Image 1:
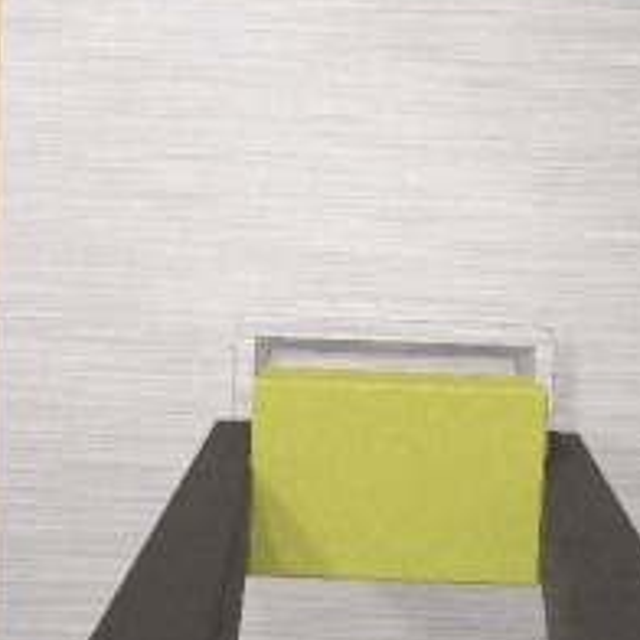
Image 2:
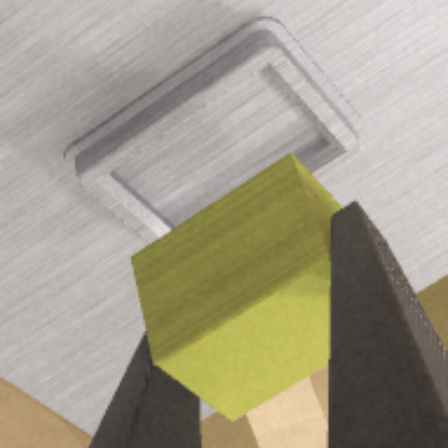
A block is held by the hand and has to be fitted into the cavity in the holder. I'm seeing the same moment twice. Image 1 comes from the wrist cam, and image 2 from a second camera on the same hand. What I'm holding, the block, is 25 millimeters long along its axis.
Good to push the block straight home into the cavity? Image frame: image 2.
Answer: Yes. It's lined up and straight, so guide it straight in.
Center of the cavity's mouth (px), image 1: [391, 441]
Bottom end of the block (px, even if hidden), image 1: [394, 458]
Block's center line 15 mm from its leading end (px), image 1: [395, 473]
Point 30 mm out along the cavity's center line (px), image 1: [395, 467]
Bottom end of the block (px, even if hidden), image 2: [244, 237]
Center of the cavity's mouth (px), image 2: [223, 165]
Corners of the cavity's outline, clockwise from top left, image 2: [109, 180], [265, 75], [333, 150], [184, 246]
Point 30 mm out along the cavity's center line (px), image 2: [258, 280]
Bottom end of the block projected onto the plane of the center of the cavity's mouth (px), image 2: [222, 165]
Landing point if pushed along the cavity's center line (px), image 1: [391, 442]
